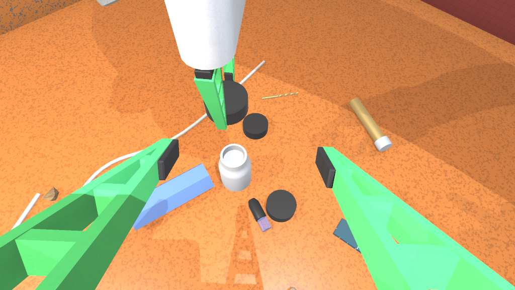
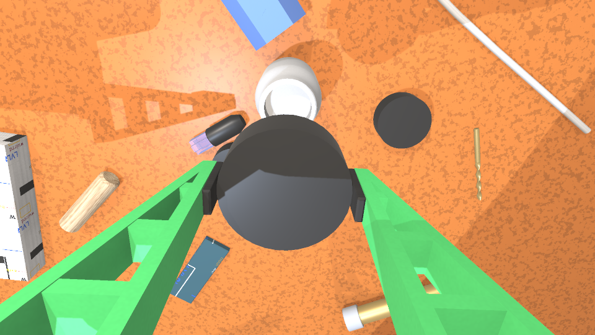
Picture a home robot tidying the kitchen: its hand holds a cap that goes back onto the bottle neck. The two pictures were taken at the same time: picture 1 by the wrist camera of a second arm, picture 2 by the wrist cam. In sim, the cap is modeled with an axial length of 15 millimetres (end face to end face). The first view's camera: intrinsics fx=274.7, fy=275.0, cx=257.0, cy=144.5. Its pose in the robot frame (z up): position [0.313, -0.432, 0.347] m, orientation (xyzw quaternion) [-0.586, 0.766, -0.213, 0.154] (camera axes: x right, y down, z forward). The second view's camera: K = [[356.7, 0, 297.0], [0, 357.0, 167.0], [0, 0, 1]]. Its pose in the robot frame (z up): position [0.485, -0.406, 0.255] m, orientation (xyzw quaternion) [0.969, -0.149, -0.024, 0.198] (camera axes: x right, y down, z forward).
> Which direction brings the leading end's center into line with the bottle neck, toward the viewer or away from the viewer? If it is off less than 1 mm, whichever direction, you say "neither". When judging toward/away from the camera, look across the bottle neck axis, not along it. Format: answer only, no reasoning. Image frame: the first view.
neither

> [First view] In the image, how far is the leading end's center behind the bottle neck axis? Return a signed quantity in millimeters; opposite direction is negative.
0

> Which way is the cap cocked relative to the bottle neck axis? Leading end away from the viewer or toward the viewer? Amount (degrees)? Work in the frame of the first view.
0°
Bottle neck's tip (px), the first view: (233, 155)
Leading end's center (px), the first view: (227, 108)
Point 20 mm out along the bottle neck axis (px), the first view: (232, 146)
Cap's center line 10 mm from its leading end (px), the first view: (226, 100)
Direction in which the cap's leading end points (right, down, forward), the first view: [-0.01, 0.51, 0.86]
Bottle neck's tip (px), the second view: (287, 108)
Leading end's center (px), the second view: (285, 172)
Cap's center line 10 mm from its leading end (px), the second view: (285, 185)
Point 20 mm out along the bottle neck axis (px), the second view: (287, 117)
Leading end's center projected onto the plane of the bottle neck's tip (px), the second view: (288, 107)
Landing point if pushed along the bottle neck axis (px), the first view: (233, 154)
